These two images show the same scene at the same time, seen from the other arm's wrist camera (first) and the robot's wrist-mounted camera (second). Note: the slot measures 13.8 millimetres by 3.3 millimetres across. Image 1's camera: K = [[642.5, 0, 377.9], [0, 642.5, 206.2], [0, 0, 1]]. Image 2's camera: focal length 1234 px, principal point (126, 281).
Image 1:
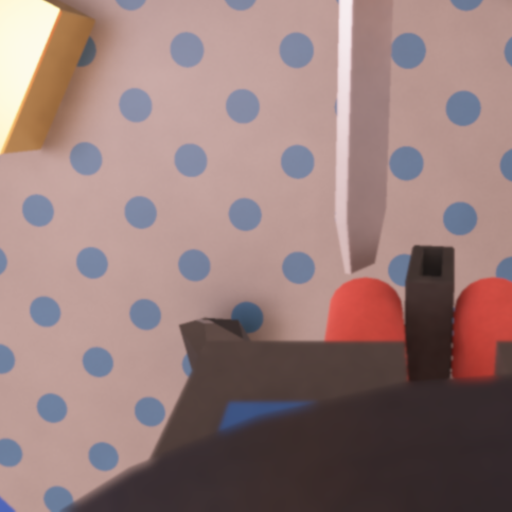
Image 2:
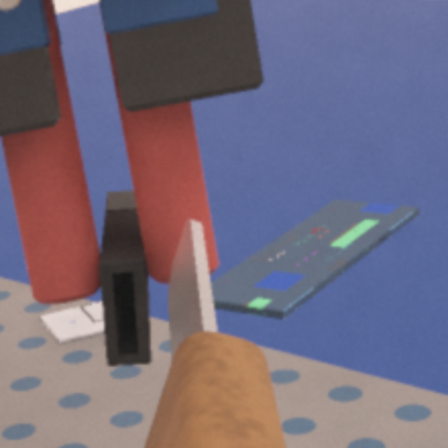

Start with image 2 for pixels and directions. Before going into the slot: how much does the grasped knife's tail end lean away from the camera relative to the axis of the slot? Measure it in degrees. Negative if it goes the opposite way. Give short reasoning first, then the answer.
If it were straight, the grasped knife would be seen about 14° from end-on
It's seen about 20° from end-on
Its tail end leans 20 - 14 = 6° away from the camera, so its tip points toward the camera
Final answer: 6

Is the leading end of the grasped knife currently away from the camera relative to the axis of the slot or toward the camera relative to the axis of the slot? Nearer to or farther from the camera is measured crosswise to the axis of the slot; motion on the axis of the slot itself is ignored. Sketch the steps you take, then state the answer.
Image 2: tip at (182, 240), slot at (125, 313)
Image 1: tip at (360, 268), slot at (431, 261)
Let g be the gap along the axis, d the offset away from image 2's camera, and s the offset to the right in image 2
s ≈ 9.6 mm
In image 2 it looks -11.6 mm out along the axis: 0.3 g + 0.95 d - 0.08 s = -11.6
In image 1 it looks -1.3 mm out along the axis: 0.95 g + 0.32 d + 0.01 s = -1.3
Solving: g = 2.7 mm, d = -12.2 mm
Final answer: Toward

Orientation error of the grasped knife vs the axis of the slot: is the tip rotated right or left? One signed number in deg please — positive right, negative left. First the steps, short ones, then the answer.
Tip at (182, 240)
50 mm back along its center line: (196, 384)
If it were straight, that would be at (198, 345)
The difference has a component of 3.3 px left
At about 8.57 px/mm, that's 3.3 / 8.57 = 0.4 mm
Its tail end leans asin(0.4 / 50) = 0° that way
Final answer: 0

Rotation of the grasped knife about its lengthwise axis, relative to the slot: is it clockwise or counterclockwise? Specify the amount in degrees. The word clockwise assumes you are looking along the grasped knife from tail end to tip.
20° clockwise

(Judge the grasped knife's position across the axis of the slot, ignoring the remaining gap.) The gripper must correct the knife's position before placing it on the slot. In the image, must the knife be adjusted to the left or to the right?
To the left

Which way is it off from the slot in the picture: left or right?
Right

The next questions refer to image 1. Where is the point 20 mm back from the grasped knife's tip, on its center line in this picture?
(364, 126)

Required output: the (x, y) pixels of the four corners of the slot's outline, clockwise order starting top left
(423, 248), (443, 248), (441, 276), (419, 275)

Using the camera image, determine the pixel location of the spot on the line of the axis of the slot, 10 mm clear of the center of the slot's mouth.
(433, 200)

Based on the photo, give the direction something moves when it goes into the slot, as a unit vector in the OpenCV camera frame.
[-0.01, 0.97, 0.24]

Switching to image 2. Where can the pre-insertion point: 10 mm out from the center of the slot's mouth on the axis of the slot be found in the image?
(125, 333)

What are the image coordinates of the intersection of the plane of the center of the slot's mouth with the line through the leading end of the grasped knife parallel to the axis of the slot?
(182, 236)

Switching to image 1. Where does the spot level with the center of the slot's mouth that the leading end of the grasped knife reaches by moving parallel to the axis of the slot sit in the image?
(360, 285)

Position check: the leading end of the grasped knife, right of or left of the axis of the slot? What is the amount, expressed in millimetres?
10.7 mm left
